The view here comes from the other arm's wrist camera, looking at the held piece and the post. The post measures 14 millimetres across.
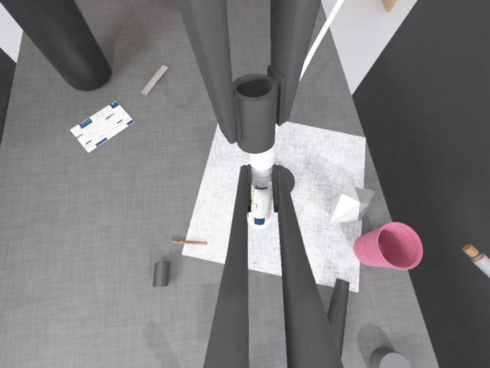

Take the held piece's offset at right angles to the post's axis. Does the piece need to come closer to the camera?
No.

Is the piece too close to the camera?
Yes.

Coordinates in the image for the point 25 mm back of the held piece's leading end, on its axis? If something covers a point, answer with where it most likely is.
[254, 97]

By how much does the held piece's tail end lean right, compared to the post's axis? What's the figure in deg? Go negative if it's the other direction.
-1.7

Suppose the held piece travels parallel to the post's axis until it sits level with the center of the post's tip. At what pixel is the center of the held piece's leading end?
[255, 148]

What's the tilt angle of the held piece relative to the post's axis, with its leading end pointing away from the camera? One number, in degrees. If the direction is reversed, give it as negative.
1.0

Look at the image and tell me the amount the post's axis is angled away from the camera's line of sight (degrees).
45.9°

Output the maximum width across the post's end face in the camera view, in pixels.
21 px

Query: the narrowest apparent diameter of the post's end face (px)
14 px

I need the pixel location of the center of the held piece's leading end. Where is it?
[255, 140]

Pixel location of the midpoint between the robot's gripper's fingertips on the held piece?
[254, 127]

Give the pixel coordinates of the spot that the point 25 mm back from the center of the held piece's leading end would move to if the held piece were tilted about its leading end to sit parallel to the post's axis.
[256, 96]

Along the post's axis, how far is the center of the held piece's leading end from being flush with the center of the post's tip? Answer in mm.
6 mm

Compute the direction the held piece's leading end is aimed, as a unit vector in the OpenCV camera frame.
[0.06, 0.59, 0.81]

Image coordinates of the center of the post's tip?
[262, 144]

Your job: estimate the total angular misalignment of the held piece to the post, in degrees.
2.0°
